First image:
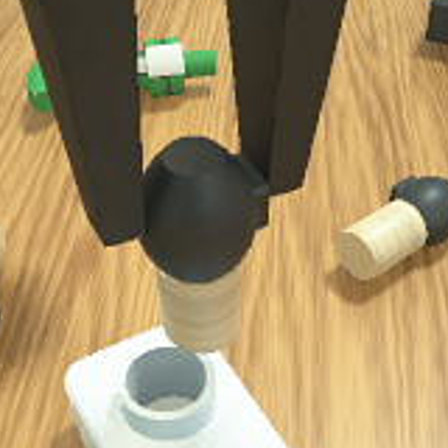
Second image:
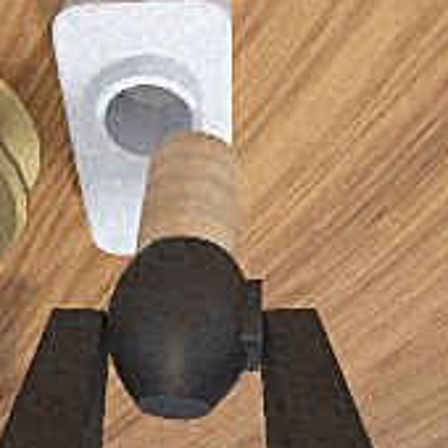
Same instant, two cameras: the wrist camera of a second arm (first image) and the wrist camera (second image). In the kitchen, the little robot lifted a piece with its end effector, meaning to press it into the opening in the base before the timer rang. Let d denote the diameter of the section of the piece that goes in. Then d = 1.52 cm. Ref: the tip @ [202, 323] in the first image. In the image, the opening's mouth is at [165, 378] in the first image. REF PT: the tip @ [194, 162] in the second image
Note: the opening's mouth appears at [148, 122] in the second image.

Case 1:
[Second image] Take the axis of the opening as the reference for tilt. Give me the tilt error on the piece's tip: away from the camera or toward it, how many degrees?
Toward the camera, 6°
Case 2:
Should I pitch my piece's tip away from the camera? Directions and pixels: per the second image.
Yes.
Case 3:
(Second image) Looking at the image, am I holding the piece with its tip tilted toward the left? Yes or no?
No
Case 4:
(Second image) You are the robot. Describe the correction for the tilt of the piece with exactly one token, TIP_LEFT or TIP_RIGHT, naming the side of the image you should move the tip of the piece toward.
TIP_LEFT
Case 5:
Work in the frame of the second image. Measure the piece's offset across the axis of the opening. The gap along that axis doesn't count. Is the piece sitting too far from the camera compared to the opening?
No
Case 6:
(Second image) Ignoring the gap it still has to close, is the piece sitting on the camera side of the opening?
Yes
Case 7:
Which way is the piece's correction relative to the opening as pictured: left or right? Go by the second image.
Left
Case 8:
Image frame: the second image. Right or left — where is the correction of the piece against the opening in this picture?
Left
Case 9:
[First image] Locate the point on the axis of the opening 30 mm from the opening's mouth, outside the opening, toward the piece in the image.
[152, 271]
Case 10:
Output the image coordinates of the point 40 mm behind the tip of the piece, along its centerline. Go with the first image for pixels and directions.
[193, 170]
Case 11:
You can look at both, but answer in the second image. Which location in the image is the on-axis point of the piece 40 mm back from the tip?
[175, 386]
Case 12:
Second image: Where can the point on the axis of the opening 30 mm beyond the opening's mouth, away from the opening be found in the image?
[132, 242]
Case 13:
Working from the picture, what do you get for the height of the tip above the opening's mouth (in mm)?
11.8 mm
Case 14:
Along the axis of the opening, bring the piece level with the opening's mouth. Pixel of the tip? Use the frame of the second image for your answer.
[195, 121]
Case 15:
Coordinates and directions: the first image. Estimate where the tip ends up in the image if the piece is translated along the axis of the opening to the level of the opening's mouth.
[204, 361]
